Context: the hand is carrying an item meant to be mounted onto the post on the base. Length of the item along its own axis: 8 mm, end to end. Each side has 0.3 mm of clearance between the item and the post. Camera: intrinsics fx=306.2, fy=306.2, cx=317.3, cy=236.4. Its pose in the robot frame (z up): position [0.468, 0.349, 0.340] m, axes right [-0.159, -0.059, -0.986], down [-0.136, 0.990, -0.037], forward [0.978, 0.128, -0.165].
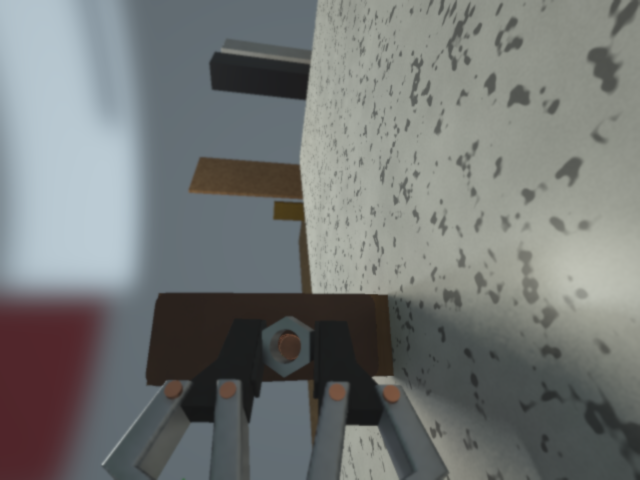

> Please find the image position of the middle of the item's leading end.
(292, 344)

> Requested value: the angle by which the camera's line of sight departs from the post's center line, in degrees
6.0 degrees

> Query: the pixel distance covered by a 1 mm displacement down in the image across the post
2.5

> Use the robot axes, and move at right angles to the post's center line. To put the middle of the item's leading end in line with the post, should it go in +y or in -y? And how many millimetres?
+y, 2 mm

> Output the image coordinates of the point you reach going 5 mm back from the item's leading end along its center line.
(288, 345)

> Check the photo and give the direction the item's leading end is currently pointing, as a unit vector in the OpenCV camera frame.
[0.20, 0.26, 0.95]

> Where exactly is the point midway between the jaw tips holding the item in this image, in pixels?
(291, 329)

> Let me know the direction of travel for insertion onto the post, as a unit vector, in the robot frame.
[0.91, 0.41, 0.00]

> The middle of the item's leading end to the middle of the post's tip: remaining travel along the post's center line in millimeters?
Hard to tell when looking along the axis: roughly 17 to 31 mm. A side view would help.

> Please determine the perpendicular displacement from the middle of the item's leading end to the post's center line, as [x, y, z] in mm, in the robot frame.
[-1.0, 2.2, -1.6]

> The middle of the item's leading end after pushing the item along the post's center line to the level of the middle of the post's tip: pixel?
(287, 341)

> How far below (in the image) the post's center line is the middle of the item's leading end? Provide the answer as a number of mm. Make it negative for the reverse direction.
-2
